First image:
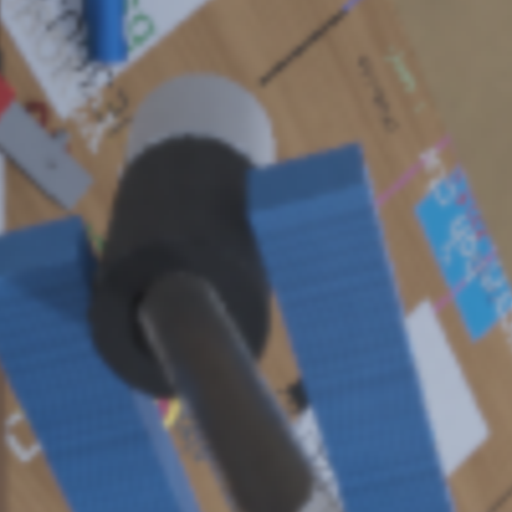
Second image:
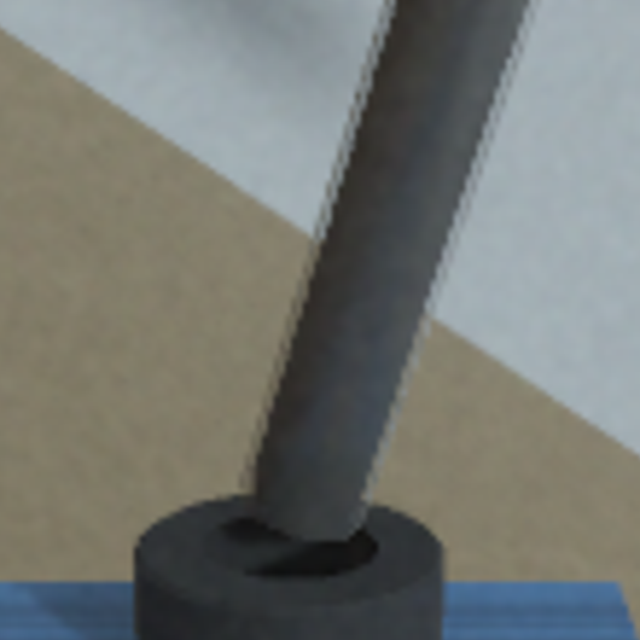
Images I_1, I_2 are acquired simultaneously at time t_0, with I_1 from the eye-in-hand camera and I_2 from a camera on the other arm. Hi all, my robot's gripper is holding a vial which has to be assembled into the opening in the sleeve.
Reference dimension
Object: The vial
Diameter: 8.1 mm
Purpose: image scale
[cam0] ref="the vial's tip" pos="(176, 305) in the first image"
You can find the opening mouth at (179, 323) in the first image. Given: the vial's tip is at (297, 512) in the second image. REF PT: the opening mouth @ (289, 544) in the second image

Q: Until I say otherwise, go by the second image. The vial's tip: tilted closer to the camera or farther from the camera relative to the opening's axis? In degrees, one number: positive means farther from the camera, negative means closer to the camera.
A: 4
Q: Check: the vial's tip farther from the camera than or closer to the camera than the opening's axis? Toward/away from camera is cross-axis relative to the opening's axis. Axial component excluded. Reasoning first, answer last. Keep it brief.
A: The second image: tip at (297, 512), opening at (289, 544)
The first image: tip at (176, 305), opening at (179, 323)
Let g be the gap along the axis, d the offset away from the second image's camera, and s the offset to the right in the second image
s ≈ 0.5 mm
In the second image it looks 2.0 mm out along the axis: 0.92 g + 0.38 d = 2.0
In the first image it looks -1.8 mm out along the axis: 0.44 g - 0.84 d - 0.32 s = -1.8
Solving: g = 1.1 mm, d = 2.5 mm
Answer: Farther
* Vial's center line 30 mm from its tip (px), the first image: (251, 447)
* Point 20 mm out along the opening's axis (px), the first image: (168, 416)
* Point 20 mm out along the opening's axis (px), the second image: (294, 222)
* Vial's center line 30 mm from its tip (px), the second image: (448, 41)
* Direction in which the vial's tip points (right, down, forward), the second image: [-0.26, 0.86, 0.43]
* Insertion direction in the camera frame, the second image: [0.00, 0.93, 0.38]
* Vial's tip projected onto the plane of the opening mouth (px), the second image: (297, 529)
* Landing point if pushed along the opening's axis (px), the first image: (177, 300)
